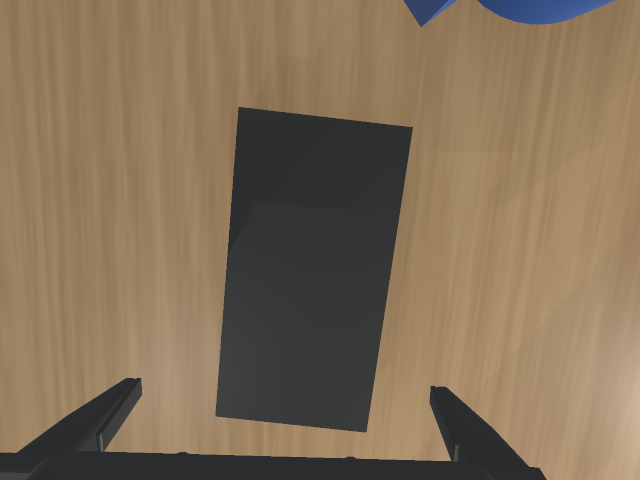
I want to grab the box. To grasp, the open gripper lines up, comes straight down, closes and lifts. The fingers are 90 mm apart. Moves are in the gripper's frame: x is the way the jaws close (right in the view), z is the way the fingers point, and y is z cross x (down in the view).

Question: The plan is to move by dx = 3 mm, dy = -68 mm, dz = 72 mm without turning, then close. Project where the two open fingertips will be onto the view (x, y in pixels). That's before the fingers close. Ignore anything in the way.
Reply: [200, 152] and [413, 157]

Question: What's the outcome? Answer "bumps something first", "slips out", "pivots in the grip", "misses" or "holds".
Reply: holds

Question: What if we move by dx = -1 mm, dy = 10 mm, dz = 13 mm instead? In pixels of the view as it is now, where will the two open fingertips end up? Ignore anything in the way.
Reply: [154, 392] and [417, 400]

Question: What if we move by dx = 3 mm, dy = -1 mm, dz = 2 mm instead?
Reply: [153, 379] and [437, 387]

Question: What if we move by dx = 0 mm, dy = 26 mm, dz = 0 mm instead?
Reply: [146, 458] and [423, 466]
